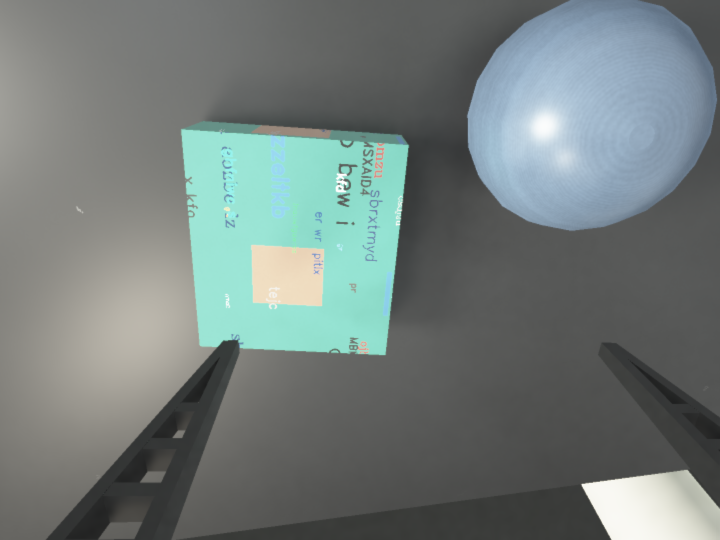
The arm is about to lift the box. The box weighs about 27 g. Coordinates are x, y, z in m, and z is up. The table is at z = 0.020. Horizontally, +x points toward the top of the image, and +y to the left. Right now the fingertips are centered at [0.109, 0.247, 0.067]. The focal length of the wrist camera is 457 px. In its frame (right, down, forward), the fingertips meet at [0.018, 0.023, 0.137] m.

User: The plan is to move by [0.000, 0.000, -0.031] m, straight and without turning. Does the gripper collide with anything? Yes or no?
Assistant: Yes

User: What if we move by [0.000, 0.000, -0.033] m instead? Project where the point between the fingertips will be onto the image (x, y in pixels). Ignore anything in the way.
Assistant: [408, 296]

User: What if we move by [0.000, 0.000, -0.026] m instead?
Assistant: [410, 306]

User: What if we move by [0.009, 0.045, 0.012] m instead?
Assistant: [259, 347]

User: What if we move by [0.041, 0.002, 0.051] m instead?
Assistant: [464, 313]

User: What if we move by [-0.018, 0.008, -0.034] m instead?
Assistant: [385, 336]
